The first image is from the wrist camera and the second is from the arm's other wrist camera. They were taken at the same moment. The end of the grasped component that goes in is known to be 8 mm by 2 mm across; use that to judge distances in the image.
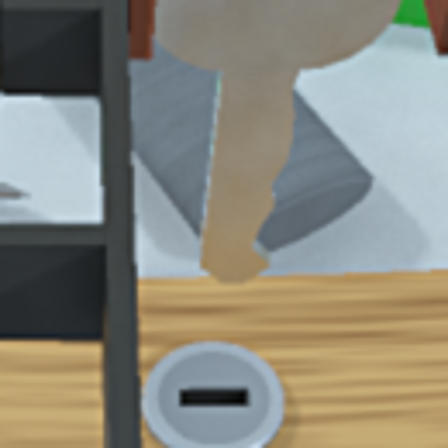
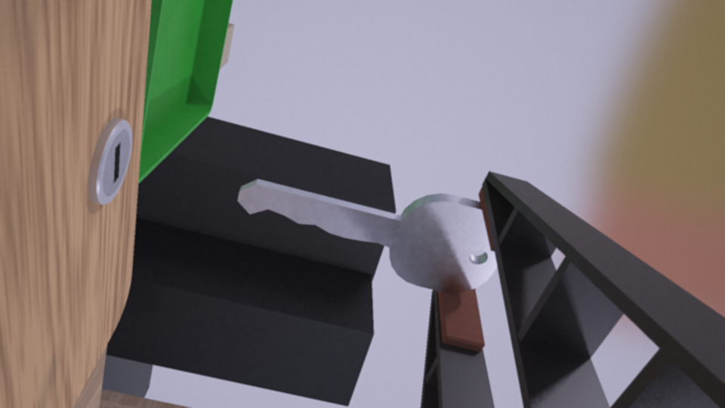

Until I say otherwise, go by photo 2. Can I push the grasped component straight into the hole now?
Yes. It's lined up and straight, so push it straight in.
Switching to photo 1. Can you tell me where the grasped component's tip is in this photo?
[232, 276]
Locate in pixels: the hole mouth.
[214, 397]
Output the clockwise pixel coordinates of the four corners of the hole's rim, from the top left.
[178, 388], [248, 387], [250, 406], [179, 407]
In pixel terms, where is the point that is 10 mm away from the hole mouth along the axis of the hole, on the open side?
[221, 353]
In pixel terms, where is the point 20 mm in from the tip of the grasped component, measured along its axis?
[249, 157]
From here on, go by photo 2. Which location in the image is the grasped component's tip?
[239, 193]
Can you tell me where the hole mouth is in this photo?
[116, 163]
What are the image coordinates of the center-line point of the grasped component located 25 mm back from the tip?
[355, 222]
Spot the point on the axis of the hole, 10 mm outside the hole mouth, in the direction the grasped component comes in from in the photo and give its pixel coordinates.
[166, 175]
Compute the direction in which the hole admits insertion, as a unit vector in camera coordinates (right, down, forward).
[-0.96, -0.25, -0.12]
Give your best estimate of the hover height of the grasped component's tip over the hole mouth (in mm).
25.2
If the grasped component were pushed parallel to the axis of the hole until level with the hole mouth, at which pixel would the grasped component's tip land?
[117, 162]
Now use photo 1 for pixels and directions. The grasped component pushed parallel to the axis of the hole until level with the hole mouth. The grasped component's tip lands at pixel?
[214, 396]
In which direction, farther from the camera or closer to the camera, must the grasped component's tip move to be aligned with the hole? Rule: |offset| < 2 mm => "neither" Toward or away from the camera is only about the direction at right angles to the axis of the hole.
neither
